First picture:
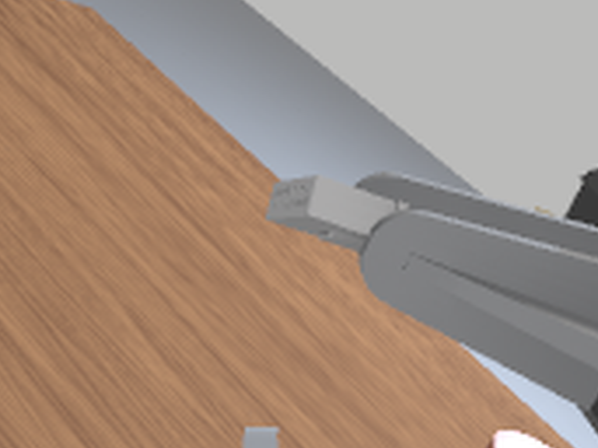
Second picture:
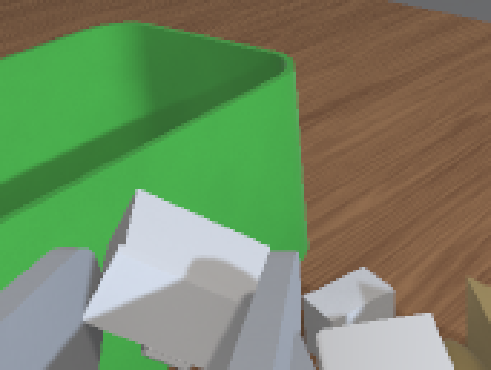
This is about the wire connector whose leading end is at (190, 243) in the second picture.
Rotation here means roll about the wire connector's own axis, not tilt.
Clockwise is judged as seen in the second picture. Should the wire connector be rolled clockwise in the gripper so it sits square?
no
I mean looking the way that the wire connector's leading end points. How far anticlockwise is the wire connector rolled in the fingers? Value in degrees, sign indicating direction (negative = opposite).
-28
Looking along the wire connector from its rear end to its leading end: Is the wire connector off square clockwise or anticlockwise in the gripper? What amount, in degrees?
28 deg clockwise
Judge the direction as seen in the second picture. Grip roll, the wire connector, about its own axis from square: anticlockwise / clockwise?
clockwise
